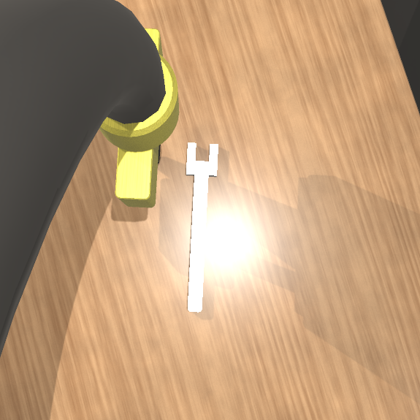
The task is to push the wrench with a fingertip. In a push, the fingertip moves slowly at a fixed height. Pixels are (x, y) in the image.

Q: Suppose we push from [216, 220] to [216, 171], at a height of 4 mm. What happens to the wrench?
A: It slides along with almost no turn.
